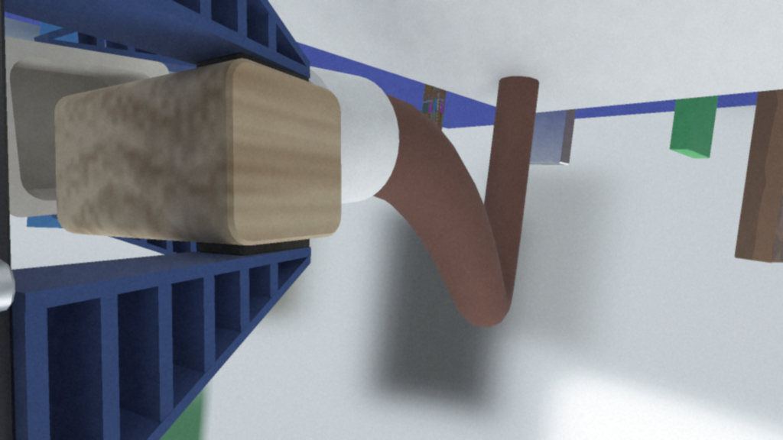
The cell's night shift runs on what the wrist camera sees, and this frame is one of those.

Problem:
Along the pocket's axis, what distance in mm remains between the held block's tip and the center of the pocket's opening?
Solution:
12.7 mm
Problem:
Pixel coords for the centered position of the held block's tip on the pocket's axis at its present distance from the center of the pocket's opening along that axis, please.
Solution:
[118, 133]
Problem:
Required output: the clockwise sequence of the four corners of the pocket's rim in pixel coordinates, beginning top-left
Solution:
[6, 52], [157, 74], [164, 192], [23, 202]
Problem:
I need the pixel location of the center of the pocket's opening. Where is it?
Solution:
[96, 132]
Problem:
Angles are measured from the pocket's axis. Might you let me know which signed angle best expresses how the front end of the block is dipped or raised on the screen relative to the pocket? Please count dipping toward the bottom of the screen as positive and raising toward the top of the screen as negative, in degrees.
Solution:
+6°
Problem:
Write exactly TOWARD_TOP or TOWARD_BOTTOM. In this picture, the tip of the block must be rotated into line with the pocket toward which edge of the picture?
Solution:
TOWARD_TOP
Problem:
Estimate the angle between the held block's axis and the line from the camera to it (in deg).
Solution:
31 deg
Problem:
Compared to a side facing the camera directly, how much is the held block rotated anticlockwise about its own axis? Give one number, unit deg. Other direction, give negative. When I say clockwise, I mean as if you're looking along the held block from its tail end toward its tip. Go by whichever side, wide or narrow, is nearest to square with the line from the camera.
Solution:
-7
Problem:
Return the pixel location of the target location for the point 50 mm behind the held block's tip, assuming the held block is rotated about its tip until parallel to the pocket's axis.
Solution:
[244, 183]
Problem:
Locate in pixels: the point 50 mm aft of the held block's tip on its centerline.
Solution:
[262, 160]
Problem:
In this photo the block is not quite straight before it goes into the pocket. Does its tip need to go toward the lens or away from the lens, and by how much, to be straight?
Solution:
Away from the lens, 5°
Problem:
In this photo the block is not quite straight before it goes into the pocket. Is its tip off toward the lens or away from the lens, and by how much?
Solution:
Toward the lens, 5°
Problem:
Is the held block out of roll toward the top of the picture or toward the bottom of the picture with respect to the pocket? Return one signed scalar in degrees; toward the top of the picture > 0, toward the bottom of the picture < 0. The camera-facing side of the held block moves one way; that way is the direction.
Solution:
6
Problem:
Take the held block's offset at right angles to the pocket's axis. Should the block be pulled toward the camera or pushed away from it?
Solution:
pulled
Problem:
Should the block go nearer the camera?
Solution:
Yes
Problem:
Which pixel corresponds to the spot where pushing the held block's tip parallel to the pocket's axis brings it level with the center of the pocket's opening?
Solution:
[104, 165]
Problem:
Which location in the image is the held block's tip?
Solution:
[126, 168]
